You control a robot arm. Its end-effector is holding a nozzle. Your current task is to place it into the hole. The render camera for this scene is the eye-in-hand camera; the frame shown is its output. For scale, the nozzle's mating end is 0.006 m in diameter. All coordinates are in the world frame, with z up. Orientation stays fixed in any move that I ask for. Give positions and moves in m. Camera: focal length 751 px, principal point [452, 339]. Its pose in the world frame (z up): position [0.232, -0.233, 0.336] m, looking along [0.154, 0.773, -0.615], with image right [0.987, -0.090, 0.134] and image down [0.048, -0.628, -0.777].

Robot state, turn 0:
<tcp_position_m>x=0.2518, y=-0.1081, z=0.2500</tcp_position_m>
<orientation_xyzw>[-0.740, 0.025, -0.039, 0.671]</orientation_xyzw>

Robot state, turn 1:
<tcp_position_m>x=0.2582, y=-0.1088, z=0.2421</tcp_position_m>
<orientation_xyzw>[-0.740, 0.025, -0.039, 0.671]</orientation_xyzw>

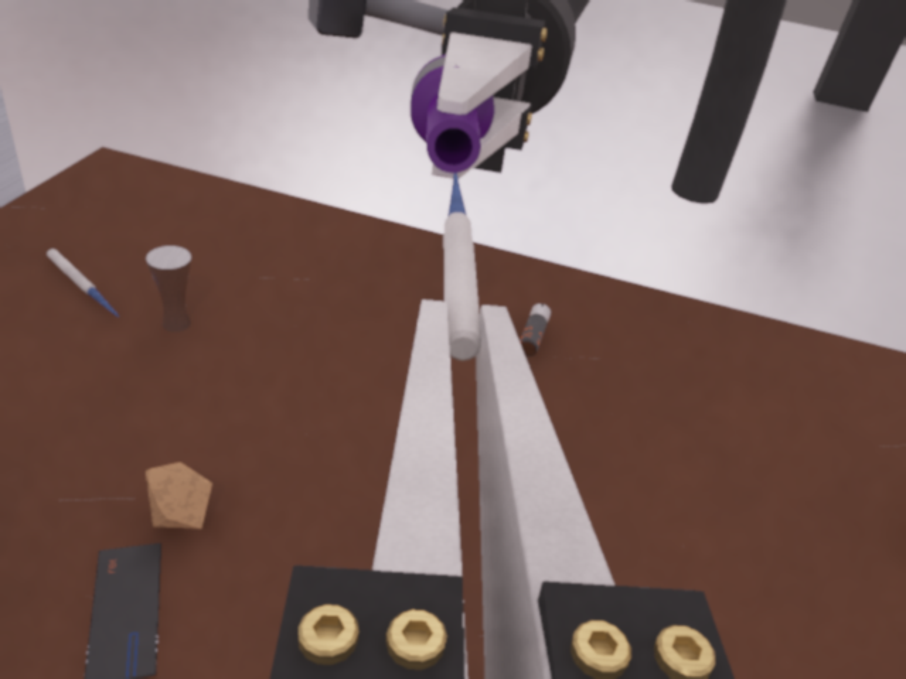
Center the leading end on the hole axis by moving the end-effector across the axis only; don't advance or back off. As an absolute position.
x=0.2582, y=-0.1090, z=0.2405
